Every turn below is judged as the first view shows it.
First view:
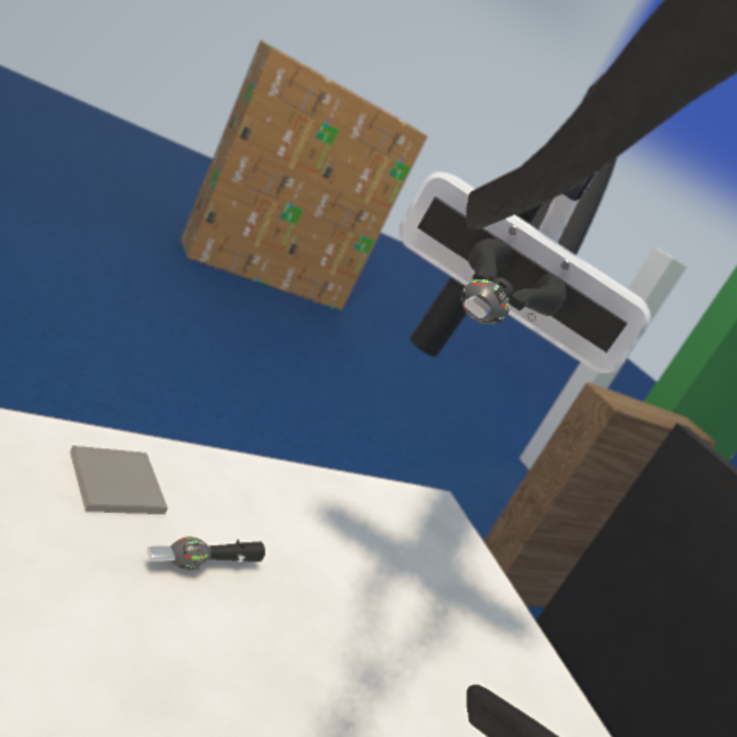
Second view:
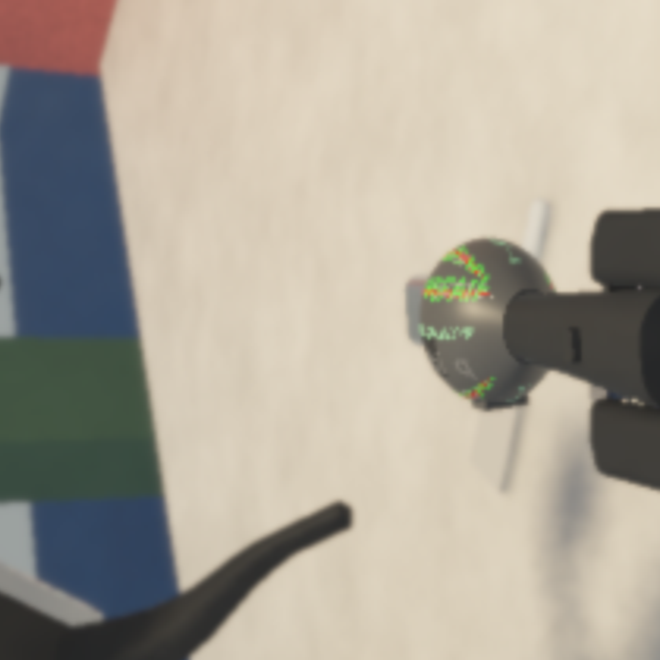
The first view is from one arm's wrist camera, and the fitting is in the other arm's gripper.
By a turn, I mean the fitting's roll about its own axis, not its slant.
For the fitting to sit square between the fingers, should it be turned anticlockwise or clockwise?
anticlockwise
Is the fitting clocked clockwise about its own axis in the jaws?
yes
